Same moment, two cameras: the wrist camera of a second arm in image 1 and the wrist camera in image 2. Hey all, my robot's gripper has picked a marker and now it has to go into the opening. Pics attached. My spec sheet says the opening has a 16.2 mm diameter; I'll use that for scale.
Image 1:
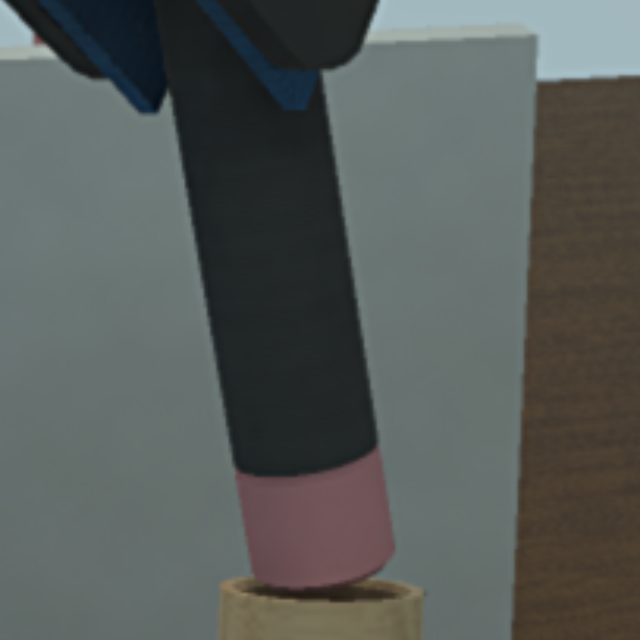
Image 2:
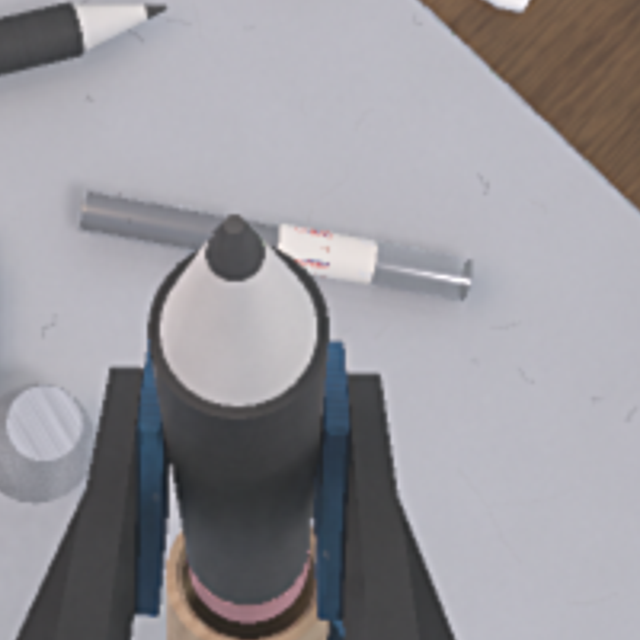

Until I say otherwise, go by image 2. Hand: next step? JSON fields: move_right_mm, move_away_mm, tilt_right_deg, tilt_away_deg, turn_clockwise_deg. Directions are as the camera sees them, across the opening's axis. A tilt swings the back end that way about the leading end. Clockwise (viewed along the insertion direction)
{"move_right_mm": 0.1, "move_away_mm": -0.5, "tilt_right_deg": 1, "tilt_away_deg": 17, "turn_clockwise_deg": 0}
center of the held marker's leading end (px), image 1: (324, 567)
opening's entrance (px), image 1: (322, 588)
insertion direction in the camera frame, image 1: [-0.03, 1.00, -0.02]
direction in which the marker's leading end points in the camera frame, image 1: [0.15, 0.96, 0.23]
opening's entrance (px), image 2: (249, 573)
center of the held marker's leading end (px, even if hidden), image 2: (248, 561)
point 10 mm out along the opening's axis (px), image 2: (250, 531)
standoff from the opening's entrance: 2 mm
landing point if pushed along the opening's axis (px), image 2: (248, 569)
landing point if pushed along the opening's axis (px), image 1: (324, 587)

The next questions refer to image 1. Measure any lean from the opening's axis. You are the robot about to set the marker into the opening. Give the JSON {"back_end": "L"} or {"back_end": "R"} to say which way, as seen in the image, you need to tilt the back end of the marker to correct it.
{"back_end": "R"}

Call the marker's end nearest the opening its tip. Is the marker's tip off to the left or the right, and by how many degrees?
The right, 11°
